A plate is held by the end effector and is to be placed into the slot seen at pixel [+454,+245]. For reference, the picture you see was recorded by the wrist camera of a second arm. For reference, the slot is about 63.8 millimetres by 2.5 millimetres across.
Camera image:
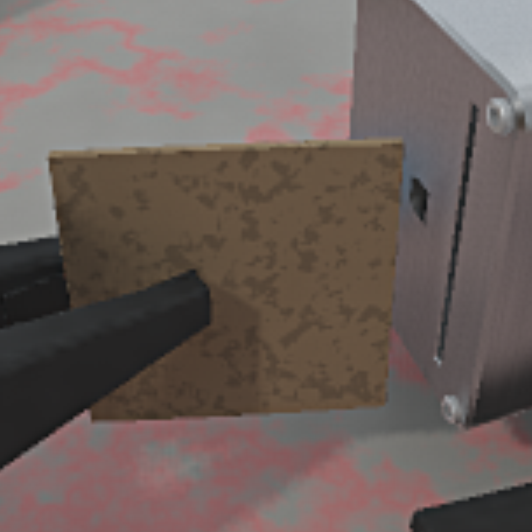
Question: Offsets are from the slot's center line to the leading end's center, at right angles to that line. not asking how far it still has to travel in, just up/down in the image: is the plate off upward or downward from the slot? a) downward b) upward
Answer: a
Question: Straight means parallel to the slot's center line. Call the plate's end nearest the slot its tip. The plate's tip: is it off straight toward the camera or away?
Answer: Toward, by 11°.
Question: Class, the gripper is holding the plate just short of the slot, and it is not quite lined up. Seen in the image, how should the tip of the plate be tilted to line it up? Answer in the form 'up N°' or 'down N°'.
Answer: up 11°
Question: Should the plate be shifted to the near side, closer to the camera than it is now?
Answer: Yes
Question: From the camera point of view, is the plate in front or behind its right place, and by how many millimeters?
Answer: Behind, 5 mm
